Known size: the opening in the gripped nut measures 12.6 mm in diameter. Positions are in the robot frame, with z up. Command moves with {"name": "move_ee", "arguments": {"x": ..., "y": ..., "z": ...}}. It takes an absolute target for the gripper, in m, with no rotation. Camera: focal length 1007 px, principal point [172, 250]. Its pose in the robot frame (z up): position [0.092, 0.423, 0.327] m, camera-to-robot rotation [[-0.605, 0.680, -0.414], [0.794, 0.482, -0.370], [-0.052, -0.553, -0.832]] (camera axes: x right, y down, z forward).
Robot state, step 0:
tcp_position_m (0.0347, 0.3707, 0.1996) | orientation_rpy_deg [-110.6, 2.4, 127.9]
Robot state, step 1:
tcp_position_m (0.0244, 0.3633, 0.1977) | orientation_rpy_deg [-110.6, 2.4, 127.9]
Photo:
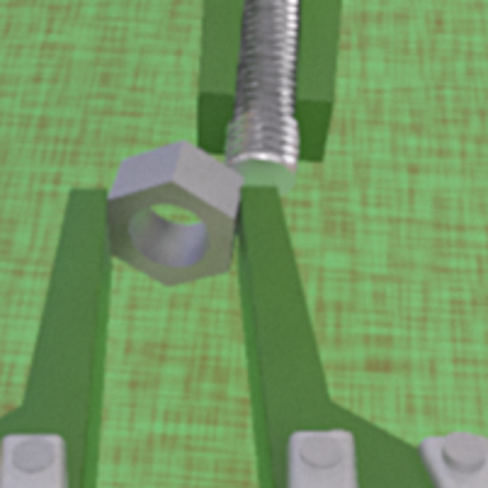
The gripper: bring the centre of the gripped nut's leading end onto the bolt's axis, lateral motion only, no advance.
{"name": "move_ee", "arguments": {"x": 0.0181, "y": 0.3737, "z": 0.1990}}
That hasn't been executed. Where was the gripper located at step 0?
(0.0347, 0.3707, 0.1996)
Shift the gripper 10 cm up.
{"name": "move_ee", "arguments": {"x": 0.0244, "y": 0.3633, "z": 0.2977}}
